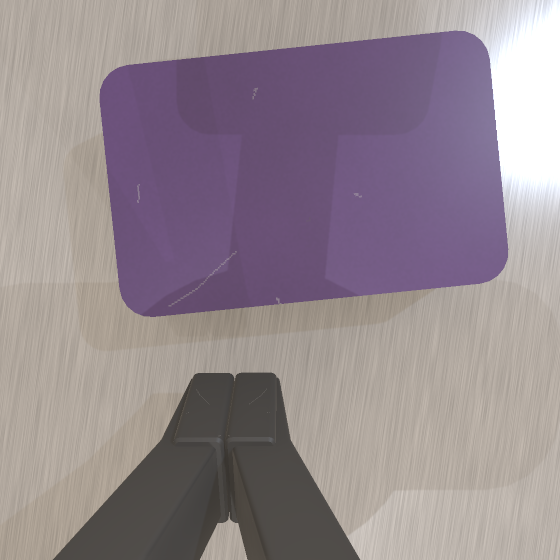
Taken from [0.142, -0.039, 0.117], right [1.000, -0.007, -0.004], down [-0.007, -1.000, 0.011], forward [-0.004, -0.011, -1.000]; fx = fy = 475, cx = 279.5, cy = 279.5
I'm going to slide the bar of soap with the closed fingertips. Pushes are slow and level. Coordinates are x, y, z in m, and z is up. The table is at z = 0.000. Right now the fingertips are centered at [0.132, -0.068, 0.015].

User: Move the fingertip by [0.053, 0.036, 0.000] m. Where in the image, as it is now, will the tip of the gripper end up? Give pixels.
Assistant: [482, 239]

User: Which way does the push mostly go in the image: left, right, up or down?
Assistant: right

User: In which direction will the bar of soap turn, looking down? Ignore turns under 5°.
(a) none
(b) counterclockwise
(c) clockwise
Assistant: b

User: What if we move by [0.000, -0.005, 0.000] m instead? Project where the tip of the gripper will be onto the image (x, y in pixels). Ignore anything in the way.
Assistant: [236, 433]

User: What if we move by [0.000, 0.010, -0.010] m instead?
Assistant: [240, 357]
